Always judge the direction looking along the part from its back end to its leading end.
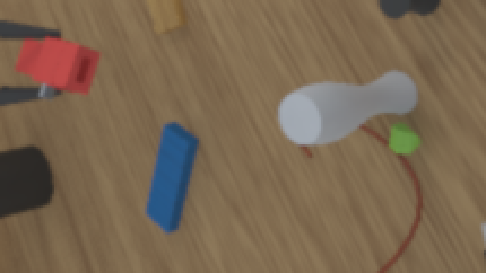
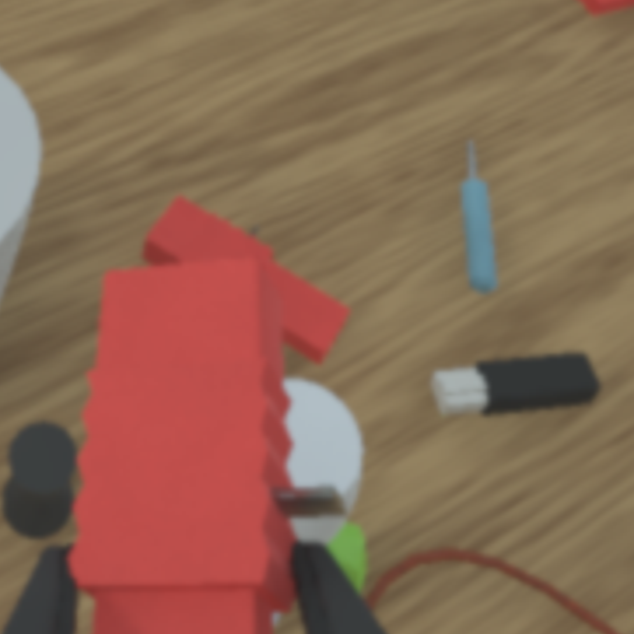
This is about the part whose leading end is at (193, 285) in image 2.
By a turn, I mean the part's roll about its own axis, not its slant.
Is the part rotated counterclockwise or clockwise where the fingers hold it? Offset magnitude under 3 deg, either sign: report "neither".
Counterclockwise
